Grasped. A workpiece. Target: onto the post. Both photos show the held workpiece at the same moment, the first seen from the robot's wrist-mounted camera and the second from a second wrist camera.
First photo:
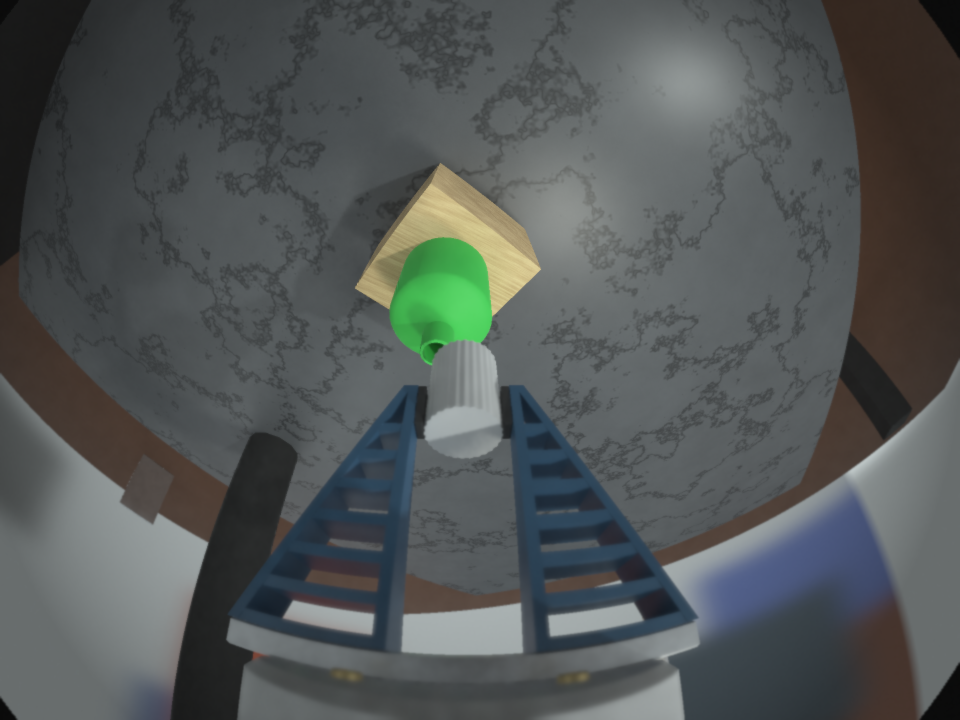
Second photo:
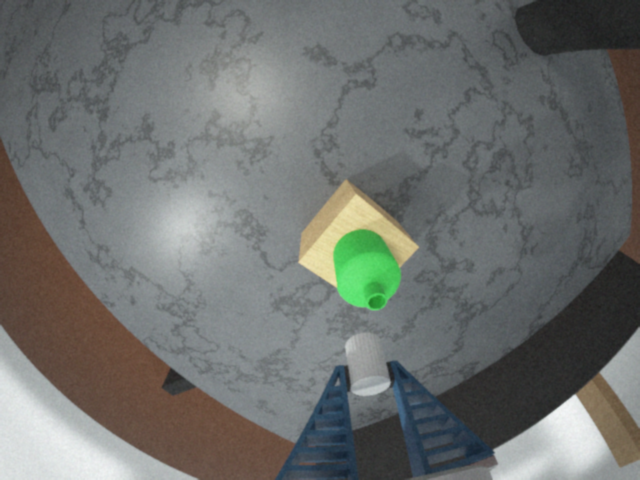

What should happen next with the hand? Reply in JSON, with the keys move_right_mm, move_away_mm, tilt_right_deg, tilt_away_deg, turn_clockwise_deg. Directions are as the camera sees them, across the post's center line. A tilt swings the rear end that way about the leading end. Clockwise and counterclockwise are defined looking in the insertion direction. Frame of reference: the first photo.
{"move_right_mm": -10.4, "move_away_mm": 14.7, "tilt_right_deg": 0, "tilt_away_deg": 4, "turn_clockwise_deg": 0}
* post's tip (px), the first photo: x=436, y=353
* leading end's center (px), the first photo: x=464, y=366
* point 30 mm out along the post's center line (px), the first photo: x=430, y=408
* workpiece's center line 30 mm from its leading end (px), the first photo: x=463, y=434
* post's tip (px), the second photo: x=376, y=302
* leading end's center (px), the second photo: x=363, y=344
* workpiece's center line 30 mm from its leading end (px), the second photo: x=370, y=386
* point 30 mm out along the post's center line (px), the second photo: x=387, y=334
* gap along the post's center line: 23.3 mm
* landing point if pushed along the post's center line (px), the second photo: x=357, y=319
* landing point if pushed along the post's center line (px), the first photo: x=464, y=325
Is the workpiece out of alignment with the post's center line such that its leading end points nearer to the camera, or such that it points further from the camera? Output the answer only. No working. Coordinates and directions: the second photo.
nearer
